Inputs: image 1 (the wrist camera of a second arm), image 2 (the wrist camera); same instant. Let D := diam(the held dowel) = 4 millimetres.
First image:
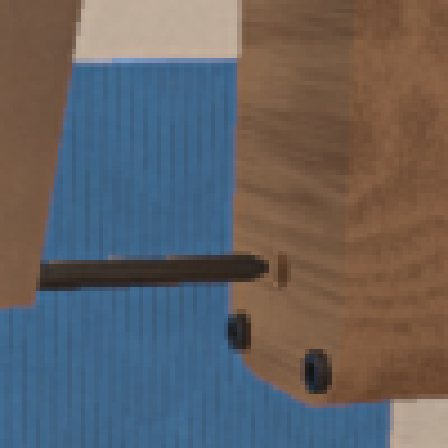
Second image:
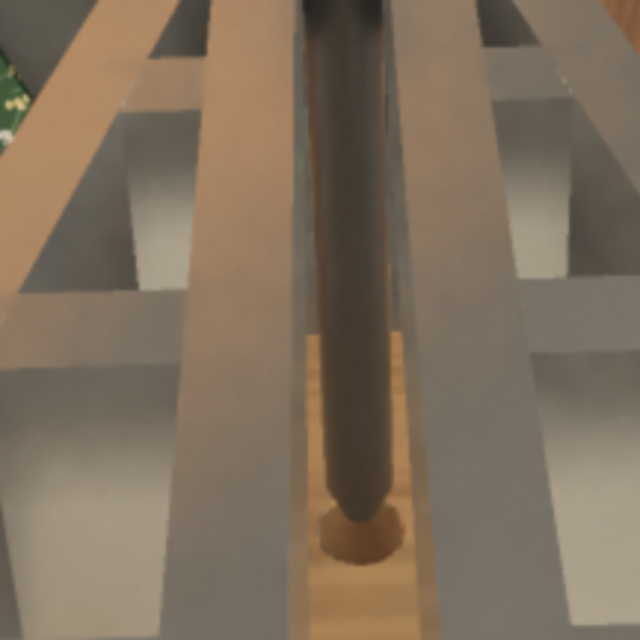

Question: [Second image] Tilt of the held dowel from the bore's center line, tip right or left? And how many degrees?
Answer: 0 degrees
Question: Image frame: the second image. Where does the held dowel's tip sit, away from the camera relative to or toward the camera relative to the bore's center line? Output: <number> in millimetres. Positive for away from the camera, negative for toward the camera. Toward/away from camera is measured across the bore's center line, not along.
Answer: -0.5
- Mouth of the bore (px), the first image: (281, 270)
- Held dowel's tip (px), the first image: (265, 267)
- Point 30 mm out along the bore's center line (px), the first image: (73, 278)
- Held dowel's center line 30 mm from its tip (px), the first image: (56, 275)
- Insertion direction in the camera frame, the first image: [0.92, -0.02, 0.39]
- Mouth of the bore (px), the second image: (360, 529)
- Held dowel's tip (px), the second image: (360, 508)
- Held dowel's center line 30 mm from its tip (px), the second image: (345, 98)
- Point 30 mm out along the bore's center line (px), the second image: (346, 130)
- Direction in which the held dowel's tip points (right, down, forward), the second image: [0.04, 0.86, 0.52]
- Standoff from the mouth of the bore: 2.4 mm
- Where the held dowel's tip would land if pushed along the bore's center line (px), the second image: (361, 536)
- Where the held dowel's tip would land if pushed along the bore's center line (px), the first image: (281, 266)
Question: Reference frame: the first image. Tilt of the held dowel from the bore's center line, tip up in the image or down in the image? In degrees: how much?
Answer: 0 degrees
